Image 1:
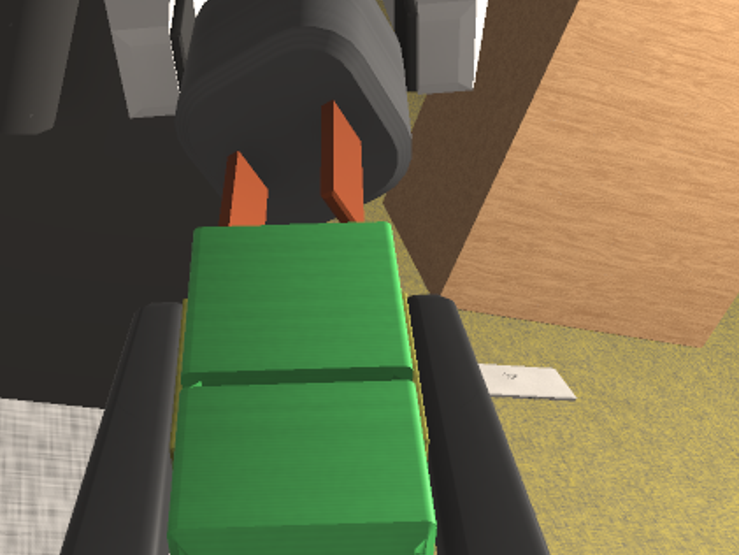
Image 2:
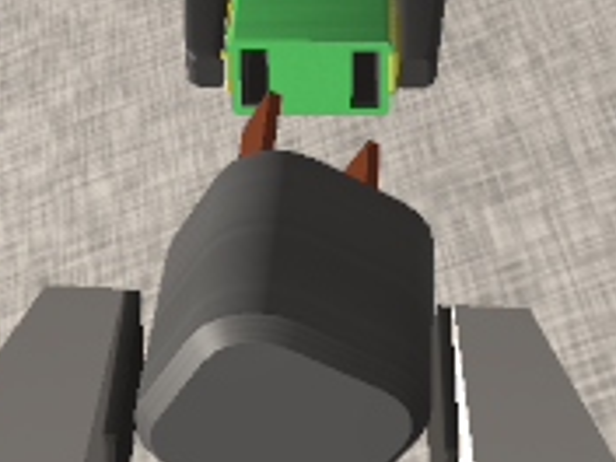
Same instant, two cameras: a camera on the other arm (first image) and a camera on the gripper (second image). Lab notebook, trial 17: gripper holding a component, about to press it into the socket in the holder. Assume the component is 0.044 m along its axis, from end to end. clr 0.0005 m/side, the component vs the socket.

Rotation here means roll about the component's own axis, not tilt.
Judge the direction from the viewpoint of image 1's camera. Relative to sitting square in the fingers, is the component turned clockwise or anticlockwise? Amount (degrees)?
Anticlockwise, 27°

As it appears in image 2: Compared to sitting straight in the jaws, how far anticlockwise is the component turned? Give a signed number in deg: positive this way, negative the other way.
-27

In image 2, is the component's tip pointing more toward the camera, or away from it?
Away

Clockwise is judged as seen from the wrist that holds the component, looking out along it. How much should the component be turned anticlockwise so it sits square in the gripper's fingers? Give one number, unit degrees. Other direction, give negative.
27
